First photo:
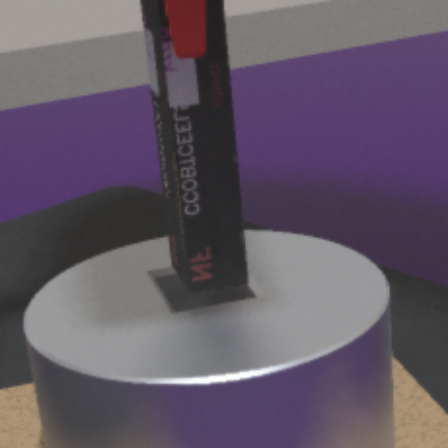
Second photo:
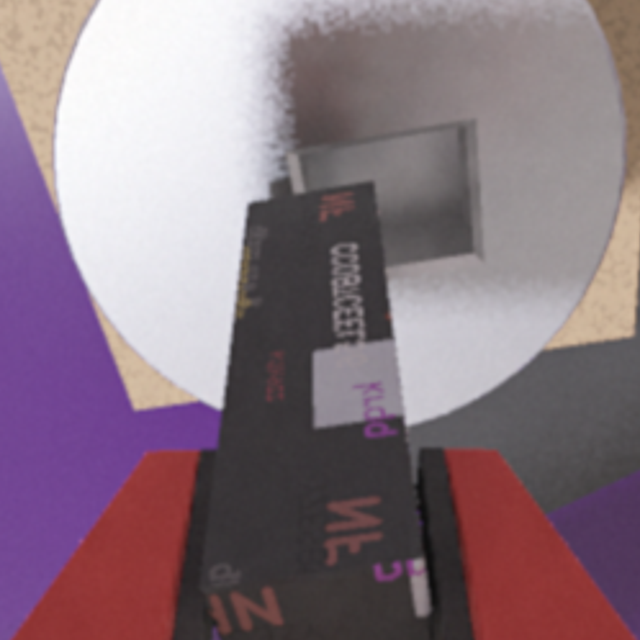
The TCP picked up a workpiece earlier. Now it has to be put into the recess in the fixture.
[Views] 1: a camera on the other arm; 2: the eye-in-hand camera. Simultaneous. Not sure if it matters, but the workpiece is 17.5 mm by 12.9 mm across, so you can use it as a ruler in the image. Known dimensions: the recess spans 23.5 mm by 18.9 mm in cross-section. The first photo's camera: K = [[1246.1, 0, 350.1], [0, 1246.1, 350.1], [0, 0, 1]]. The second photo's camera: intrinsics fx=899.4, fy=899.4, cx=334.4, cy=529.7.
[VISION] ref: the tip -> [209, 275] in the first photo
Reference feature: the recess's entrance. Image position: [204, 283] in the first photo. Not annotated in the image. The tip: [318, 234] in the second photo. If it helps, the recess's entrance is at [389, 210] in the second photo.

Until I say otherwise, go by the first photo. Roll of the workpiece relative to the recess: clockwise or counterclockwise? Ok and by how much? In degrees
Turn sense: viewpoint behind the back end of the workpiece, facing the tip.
0.0 deg
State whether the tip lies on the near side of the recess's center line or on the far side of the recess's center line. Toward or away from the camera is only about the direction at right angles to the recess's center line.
near side
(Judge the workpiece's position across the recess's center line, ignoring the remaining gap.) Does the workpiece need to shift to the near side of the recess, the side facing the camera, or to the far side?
far
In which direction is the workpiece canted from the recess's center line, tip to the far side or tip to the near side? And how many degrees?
0.3 deg to the near side
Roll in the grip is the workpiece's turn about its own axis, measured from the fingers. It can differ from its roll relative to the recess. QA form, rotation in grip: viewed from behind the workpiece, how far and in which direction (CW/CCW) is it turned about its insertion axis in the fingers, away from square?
9.8° CCW
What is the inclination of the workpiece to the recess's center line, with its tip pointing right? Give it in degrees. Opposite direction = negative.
0.0
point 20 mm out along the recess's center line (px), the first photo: [195, 200]
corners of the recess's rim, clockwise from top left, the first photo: [152, 272], [230, 258], [258, 294], [176, 310]
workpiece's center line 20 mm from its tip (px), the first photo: [200, 188]
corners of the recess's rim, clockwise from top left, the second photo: [297, 159], [467, 129], [475, 257], [321, 282]
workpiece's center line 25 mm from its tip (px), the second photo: [319, 327]
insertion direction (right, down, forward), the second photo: [-0.01, -0.68, 0.73]
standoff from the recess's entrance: 6.0 mm
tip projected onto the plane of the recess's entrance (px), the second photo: [318, 216]
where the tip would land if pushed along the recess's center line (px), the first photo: [212, 300]
